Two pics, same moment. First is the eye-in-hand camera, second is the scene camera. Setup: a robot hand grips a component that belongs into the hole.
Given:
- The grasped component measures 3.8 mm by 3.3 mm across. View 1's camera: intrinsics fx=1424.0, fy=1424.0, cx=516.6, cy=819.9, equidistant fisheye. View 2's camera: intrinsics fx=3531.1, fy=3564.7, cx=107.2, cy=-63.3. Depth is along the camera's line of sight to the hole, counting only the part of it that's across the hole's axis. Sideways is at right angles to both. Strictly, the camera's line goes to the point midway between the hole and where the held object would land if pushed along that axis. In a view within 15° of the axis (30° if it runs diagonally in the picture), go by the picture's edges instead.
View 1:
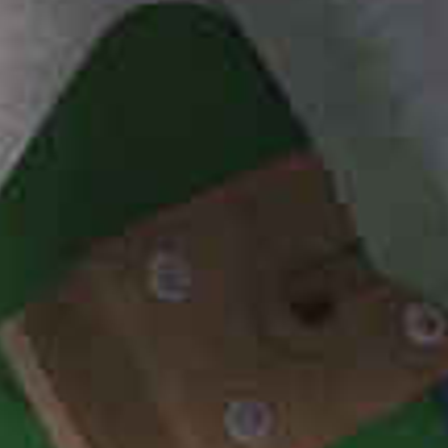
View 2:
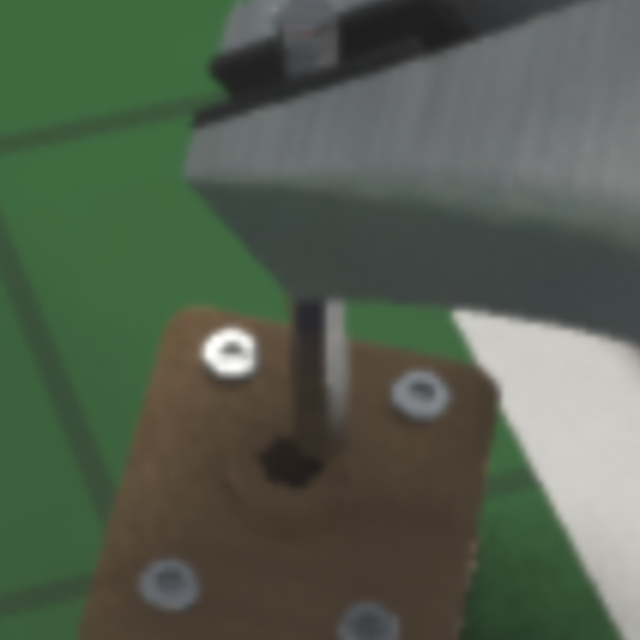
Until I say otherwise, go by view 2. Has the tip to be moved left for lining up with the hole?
Yes
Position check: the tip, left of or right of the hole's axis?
Right
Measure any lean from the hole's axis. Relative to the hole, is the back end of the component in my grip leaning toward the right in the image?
No
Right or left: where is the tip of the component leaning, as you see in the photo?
right
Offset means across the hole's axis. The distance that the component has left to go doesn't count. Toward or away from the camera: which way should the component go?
Toward the camera
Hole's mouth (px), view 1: (315, 302)
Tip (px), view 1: (299, 286)
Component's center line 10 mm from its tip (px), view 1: (359, 265)
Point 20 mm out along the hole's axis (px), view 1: (437, 237)
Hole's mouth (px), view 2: (290, 460)
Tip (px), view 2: (321, 440)
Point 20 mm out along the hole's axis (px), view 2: (308, 280)
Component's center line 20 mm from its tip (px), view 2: (314, 249)
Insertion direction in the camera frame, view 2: [-0.02, 0.68, 0.73]
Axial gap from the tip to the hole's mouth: 1 mm
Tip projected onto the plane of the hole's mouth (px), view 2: (319, 450)
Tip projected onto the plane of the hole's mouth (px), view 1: (292, 290)
